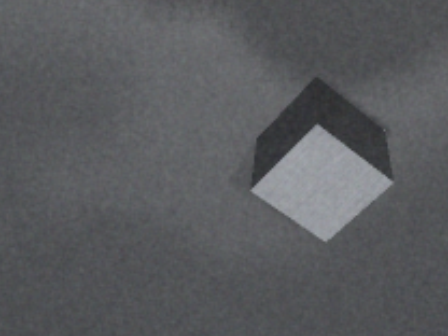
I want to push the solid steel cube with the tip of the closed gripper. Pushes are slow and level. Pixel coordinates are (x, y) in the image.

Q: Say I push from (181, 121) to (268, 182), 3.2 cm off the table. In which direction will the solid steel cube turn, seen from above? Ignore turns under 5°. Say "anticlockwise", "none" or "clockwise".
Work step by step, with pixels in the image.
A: In the image, it goes mostly right.
The center of mass is at (321, 159). Projected to the push's height, it's at (321, 176).
The push's line passes below the center of mass.
Pushing right, below the center of mass, turns it counterclockwise.
Answer: anticlockwise
